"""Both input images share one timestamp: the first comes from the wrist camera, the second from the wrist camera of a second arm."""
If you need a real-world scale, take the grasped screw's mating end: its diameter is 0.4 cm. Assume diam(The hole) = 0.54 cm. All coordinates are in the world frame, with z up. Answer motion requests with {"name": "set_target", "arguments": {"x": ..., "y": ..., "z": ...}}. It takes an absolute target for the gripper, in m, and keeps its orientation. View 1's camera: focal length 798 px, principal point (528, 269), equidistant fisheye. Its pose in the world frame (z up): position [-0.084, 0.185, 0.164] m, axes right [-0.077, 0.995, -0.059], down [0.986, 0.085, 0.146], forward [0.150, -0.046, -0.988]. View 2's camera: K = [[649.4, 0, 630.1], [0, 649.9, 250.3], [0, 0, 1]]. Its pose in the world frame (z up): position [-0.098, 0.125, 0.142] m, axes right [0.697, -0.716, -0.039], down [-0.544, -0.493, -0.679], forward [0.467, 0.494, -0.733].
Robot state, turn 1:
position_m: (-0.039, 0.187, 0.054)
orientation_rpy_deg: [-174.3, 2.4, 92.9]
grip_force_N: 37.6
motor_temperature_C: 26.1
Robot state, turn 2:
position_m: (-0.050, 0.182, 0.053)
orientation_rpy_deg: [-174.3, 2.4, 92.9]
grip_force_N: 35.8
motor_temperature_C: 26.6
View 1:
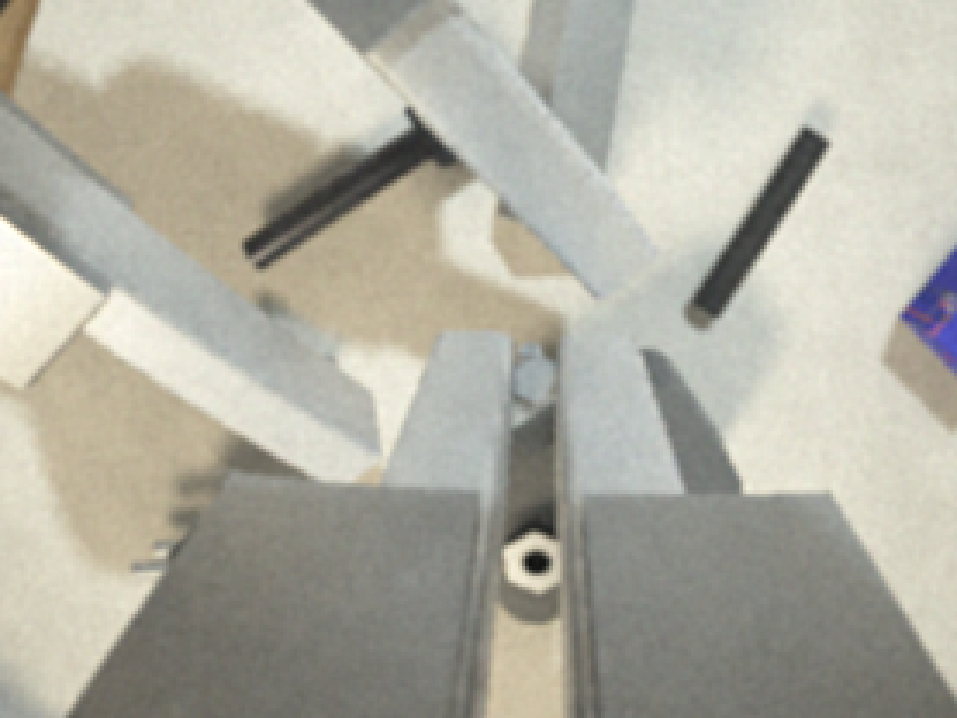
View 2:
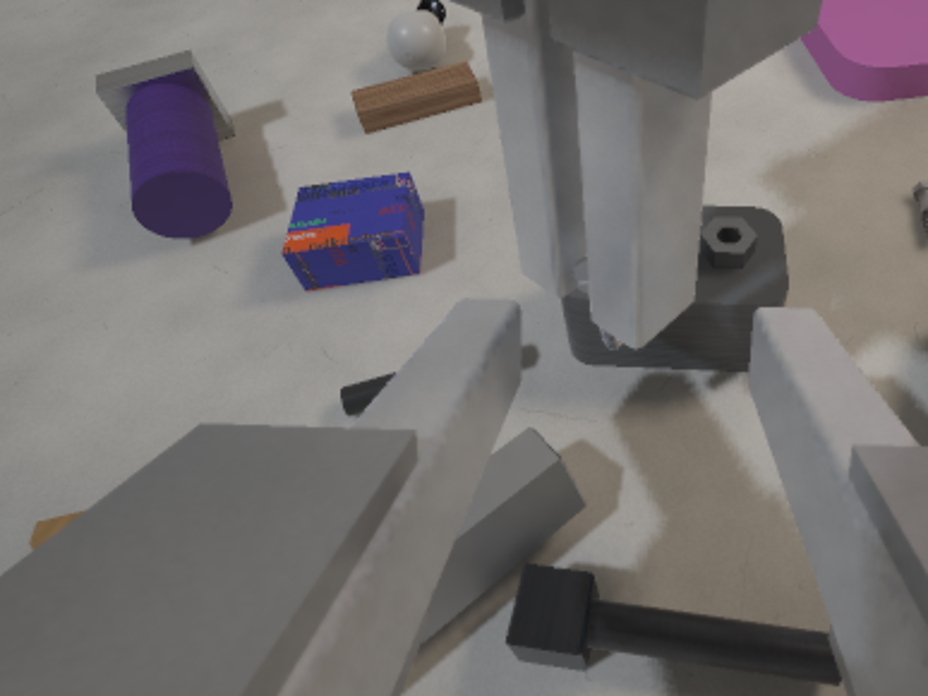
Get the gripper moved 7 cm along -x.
{"name": "set_target", "arguments": {"x": -0.120, "y": 0.182, "z": 0.053}}
